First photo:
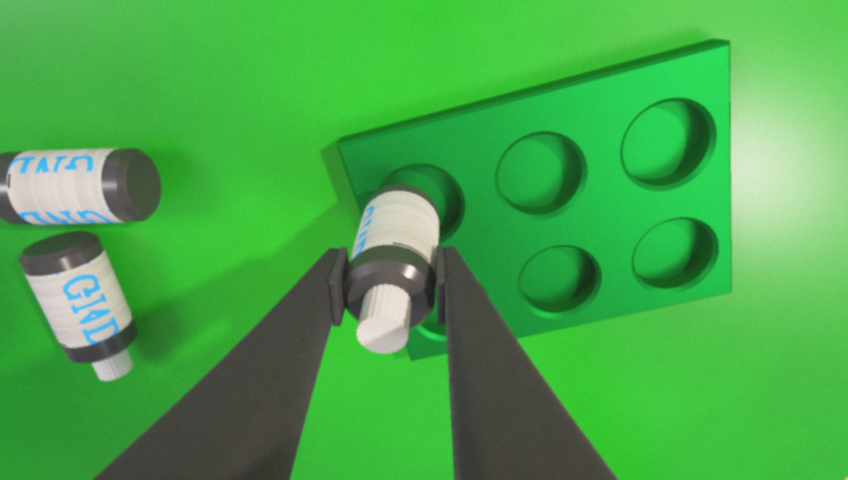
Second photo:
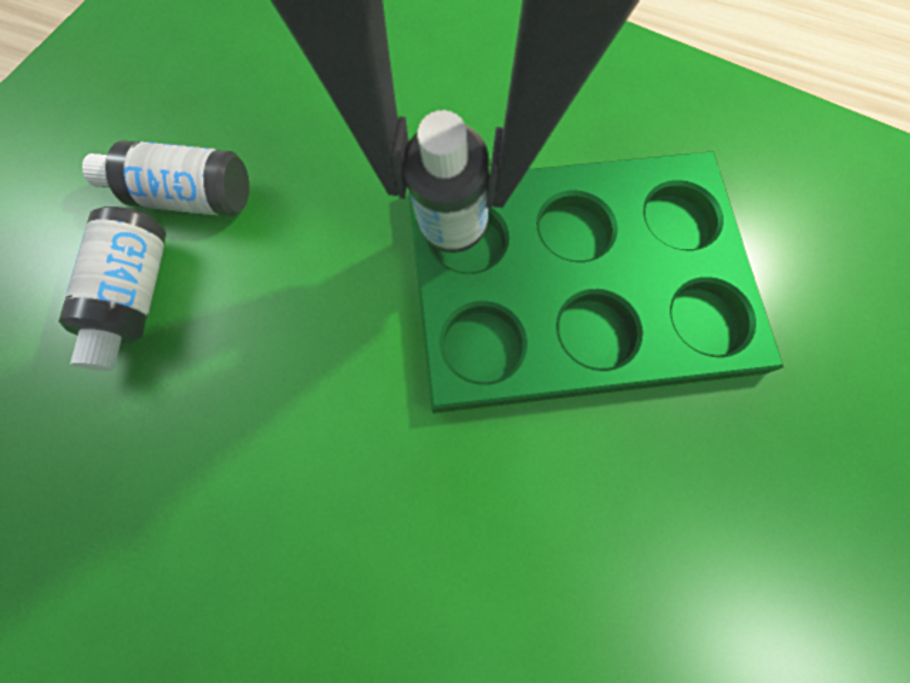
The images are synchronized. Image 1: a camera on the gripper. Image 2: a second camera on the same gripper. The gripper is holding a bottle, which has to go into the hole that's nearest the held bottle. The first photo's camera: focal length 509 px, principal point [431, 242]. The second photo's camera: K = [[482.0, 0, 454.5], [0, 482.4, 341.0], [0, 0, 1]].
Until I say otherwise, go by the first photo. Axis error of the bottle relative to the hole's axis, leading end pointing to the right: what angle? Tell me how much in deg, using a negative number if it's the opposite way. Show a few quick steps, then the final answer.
Leading end at [402, 214]
50 mm back along its center line: [385, 312]
If it were straight, that would be at [393, 290]
The difference has a component of 6.0 px to the left
At about 3.94 px/mm, that's 6.0 / 3.94 = 1.5 mm
Its tail end leans asin(1.5 / 50) = 2° that way, so its leading end points to the right
Answer: 2

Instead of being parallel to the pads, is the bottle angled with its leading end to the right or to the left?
right

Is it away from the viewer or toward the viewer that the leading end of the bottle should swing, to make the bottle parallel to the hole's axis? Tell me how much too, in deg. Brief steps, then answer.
If it were straight, the bottle would be seen about 22° from end-on
It's seen about 31° from end-on
Its tail end leans 31 - 22 = 9° away from the viewer, so its leading end points toward the viewer
Answer: 9° away
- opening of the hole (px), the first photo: [419, 207]
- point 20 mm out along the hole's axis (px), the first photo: [419, 230]
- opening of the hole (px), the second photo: [468, 236]
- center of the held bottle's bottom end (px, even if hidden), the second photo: [453, 222]
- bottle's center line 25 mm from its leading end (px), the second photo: [449, 192]
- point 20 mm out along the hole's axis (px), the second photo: [470, 208]
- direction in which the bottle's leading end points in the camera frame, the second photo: [0.05, 0.16, 0.99]
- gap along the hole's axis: 7.9 mm
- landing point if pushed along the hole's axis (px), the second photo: [453, 233]
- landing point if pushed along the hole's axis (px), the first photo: [403, 206]

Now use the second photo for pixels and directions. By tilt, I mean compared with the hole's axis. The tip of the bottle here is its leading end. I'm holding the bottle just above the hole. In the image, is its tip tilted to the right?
Yes

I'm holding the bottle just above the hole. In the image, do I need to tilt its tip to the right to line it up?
No
